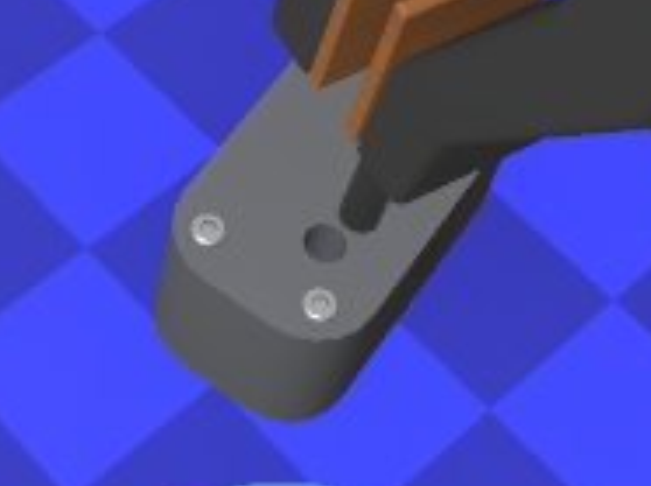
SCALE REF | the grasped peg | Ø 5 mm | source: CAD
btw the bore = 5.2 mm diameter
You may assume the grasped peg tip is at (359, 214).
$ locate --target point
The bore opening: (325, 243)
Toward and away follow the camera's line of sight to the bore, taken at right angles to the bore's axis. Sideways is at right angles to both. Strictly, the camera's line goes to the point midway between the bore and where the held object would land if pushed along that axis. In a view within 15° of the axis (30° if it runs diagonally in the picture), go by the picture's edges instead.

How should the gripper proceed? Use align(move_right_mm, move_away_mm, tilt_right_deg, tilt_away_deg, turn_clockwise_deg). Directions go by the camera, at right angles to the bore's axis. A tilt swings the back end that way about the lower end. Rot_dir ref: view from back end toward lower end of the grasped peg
align(-2.6, -3.3, -2, 3, 0)

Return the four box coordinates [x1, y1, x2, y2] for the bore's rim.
[303, 224, 347, 263]

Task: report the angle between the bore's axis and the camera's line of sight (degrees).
31 degrees

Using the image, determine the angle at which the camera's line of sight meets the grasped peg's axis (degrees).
30 degrees

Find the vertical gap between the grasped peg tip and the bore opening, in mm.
3.5 mm

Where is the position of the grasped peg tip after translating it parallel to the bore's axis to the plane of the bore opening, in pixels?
(354, 229)

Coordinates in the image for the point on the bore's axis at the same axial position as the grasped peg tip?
(330, 228)

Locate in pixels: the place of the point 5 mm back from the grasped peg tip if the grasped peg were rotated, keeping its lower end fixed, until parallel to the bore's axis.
(367, 192)
